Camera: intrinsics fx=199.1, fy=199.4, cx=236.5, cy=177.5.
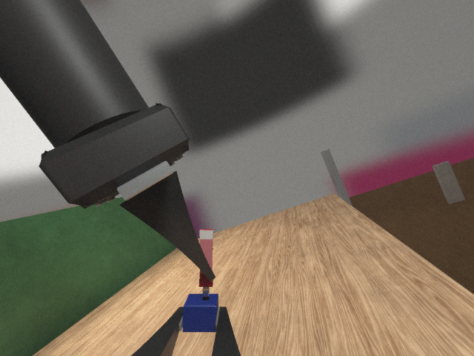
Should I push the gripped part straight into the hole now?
Yes. It's lined up and straight, so push it straight in.
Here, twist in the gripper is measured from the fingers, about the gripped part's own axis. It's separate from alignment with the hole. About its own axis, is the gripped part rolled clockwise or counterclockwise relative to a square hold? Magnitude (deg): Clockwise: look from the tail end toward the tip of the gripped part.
Can't tell exactly from this view: somewhere between 38.0 deg clockwise and 35.0 deg counterclockwise. A closer look or another angle would help.
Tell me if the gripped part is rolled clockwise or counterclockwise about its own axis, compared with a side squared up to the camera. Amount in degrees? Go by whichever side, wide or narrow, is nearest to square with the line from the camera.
Unclear from this view: probably between 26.0 deg clockwise and 47.0 deg counterclockwise. A closer look or another angle would help.
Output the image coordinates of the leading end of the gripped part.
(206, 295)
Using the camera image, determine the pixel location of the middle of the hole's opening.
(205, 298)
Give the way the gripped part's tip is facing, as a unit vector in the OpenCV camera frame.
[0.00, 1.00, -0.06]
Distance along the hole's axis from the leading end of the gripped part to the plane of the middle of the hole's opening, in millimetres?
2 mm
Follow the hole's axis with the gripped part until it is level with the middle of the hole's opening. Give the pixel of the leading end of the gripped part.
(206, 298)
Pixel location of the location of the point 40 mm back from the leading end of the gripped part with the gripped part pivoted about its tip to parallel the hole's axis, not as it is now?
(206, 235)
